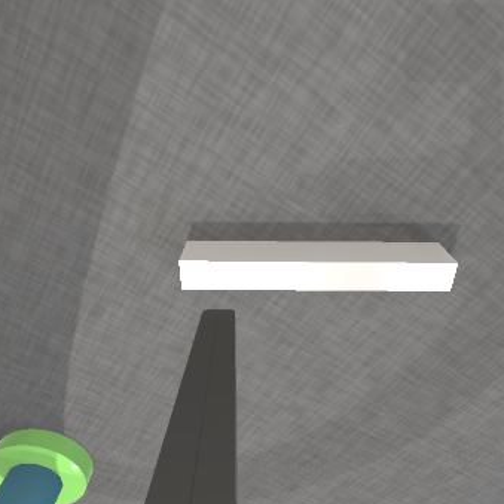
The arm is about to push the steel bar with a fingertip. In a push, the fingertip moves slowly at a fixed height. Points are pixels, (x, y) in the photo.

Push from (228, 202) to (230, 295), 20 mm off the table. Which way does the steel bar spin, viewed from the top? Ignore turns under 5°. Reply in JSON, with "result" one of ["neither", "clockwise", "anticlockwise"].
{"result": "anticlockwise"}
